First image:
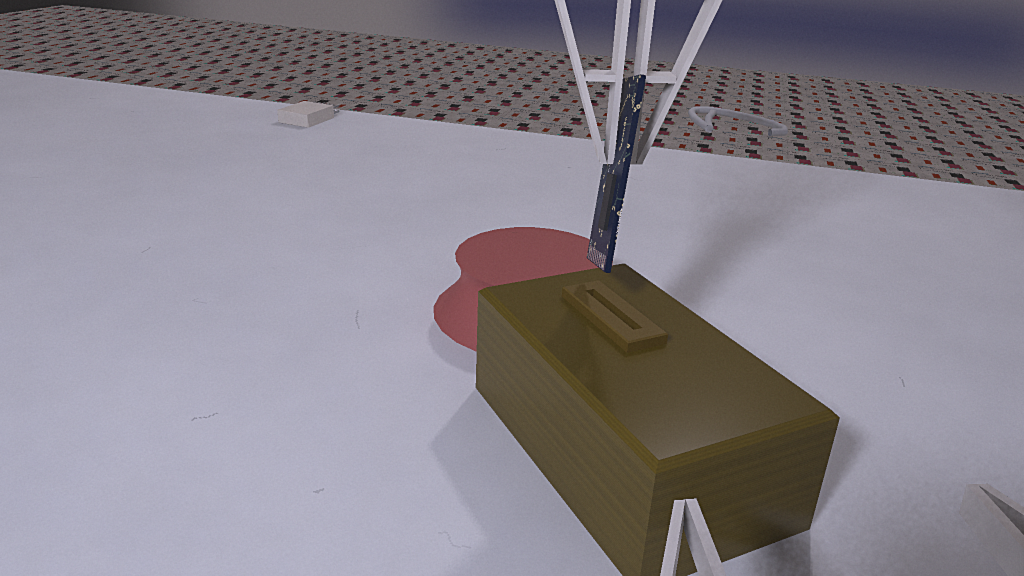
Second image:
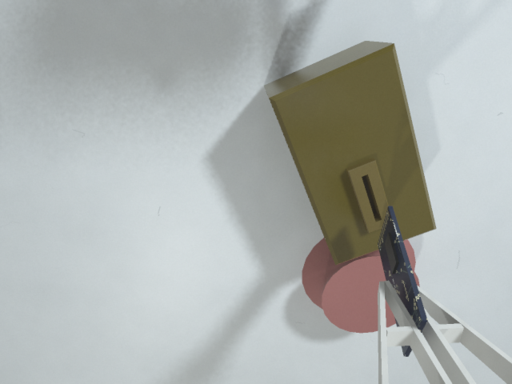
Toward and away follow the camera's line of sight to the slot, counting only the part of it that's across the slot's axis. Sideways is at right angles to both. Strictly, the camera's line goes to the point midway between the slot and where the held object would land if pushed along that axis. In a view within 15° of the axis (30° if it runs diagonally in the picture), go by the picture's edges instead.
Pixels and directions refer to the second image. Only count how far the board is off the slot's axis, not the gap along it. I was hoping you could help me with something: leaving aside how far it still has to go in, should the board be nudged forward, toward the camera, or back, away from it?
forward
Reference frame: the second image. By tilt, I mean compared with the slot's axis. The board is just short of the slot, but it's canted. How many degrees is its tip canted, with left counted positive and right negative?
-15.5°
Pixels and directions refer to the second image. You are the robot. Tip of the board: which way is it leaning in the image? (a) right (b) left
a
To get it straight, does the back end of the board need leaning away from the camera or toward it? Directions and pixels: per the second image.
Toward the camera
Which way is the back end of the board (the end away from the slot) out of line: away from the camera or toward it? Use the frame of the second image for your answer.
Away from the camera
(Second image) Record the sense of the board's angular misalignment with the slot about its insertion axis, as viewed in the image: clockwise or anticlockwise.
clockwise
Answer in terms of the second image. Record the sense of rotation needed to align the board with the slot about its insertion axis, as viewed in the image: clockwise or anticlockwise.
anticlockwise
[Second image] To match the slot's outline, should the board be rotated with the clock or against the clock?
against
